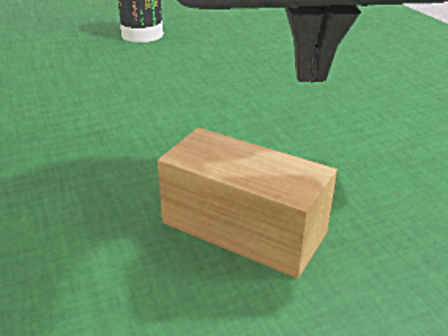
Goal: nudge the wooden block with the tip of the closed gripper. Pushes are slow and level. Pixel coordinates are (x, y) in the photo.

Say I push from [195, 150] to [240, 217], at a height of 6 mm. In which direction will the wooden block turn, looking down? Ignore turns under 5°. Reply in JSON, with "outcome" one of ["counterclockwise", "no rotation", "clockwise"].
{"outcome": "counterclockwise"}
